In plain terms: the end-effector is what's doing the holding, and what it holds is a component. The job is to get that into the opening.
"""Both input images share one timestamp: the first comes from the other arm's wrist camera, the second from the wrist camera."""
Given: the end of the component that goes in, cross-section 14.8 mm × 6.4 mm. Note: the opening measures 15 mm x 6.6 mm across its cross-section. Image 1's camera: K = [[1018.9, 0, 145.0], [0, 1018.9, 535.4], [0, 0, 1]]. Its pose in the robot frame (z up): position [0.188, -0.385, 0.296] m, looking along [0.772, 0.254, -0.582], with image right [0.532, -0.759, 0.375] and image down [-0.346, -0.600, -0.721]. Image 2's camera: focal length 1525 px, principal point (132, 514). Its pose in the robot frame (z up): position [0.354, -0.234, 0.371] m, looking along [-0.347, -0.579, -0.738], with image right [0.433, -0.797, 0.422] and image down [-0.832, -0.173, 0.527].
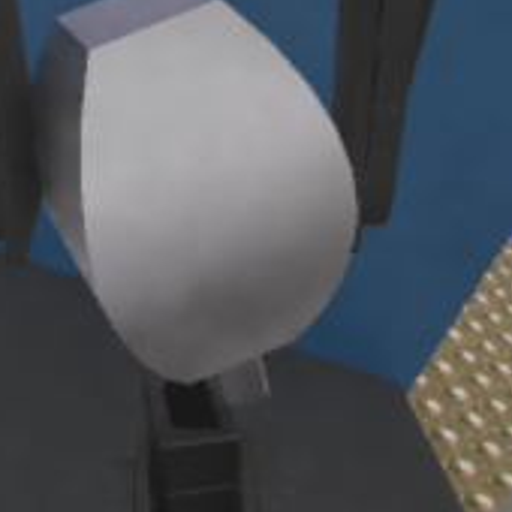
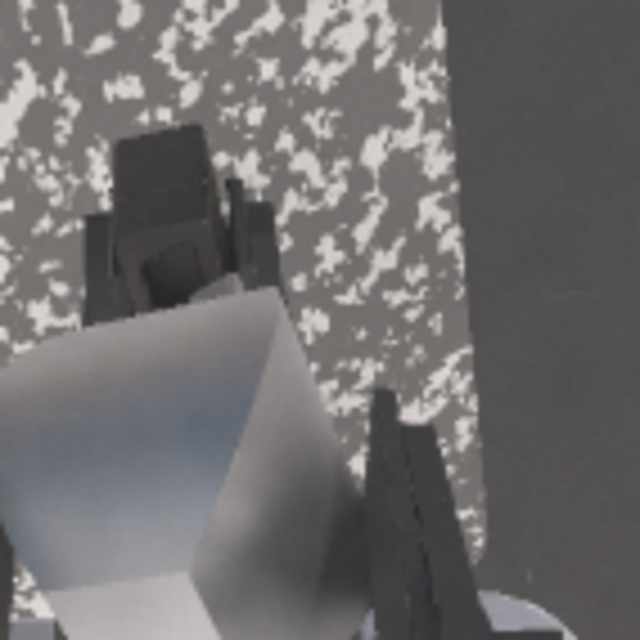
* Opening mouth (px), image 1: (189, 400)
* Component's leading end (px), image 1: (232, 380)
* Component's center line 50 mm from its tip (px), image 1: (135, 18)
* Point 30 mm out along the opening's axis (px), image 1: (182, 206)
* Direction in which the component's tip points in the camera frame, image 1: [0.27, 0.70, 0.66]
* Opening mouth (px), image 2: (178, 300)
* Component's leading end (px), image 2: (233, 325)
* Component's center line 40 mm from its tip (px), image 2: (167, 561)
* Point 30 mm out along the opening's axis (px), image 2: (185, 460)
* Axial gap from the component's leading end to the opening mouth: 4.2 mm
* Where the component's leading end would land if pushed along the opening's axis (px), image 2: (231, 305)
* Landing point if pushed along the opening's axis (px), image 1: (232, 403)

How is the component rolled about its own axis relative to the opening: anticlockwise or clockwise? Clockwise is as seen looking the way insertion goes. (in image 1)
Anticlockwise

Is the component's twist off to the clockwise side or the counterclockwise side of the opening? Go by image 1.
counterclockwise

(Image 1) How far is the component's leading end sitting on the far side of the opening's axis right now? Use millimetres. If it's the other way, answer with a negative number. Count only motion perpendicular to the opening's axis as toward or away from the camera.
-1.2

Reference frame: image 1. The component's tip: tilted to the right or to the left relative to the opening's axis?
Right
